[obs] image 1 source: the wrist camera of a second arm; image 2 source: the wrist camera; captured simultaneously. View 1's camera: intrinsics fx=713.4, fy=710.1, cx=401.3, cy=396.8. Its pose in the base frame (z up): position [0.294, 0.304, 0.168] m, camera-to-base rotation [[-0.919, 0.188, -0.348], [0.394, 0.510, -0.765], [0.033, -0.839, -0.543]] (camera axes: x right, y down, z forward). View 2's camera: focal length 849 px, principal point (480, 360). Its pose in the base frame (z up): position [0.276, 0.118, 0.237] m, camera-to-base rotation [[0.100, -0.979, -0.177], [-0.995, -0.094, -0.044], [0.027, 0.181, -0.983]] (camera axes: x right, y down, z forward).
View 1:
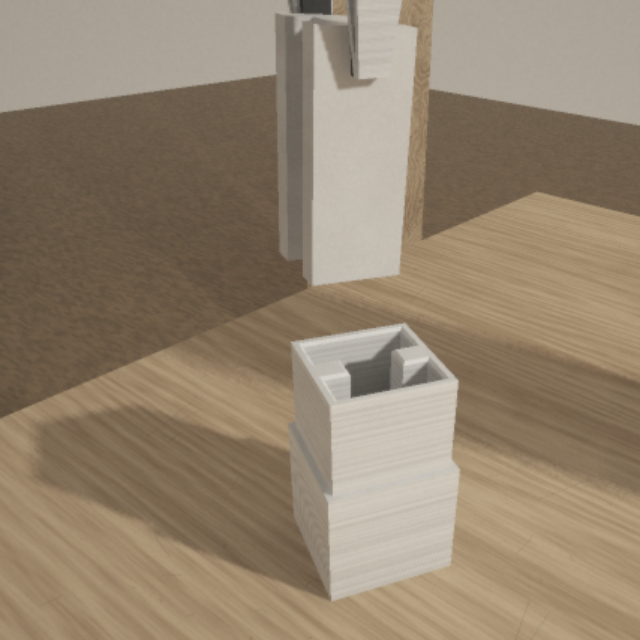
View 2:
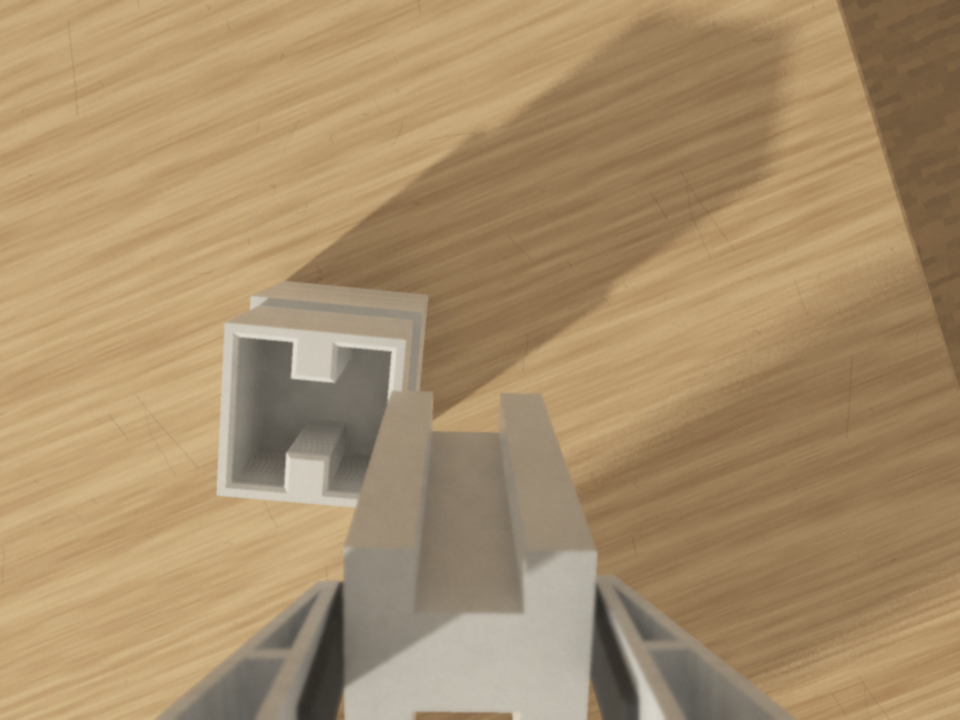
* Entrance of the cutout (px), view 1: (371, 360)
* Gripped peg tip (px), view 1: (338, 263)
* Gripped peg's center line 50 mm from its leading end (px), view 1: (342, 84)
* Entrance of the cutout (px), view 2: (309, 418)
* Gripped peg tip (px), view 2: (464, 463)
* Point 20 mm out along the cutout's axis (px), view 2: (290, 446)
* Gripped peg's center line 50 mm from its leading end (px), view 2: (466, 596)
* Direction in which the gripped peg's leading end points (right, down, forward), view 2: [-0.02, -0.22, 0.97]
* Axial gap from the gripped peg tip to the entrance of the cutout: 16.5 mm
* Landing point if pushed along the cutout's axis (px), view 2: (464, 438)
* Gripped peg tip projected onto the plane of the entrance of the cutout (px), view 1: (338, 312)

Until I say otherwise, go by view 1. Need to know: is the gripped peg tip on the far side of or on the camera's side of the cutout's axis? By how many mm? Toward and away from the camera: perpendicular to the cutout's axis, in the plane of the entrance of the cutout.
Far side, 30.1 mm

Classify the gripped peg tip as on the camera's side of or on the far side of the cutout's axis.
Far side

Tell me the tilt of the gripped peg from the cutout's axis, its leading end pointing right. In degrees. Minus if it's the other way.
-2

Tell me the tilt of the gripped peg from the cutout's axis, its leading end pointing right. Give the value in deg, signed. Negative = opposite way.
-2

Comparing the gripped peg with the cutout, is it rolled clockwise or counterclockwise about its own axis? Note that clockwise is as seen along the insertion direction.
Counterclockwise

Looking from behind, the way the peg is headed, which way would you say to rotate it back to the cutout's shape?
Clockwise.

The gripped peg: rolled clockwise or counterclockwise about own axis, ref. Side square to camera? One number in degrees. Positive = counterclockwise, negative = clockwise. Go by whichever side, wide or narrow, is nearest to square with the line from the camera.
24

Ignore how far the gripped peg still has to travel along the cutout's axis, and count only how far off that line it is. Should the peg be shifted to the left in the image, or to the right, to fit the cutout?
It should be shifted to the right.

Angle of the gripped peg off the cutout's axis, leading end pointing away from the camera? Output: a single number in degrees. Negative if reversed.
-1

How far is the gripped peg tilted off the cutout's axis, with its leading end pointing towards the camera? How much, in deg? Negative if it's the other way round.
1

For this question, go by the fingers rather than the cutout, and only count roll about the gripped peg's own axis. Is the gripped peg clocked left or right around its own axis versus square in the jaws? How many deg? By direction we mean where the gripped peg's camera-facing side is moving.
Left, 2°
